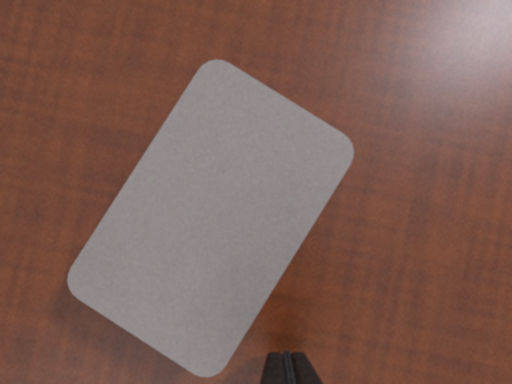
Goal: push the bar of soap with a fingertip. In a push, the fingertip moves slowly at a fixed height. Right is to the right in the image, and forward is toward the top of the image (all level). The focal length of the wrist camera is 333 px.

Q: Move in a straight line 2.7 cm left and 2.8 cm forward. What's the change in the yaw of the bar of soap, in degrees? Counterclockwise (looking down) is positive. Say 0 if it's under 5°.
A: -22
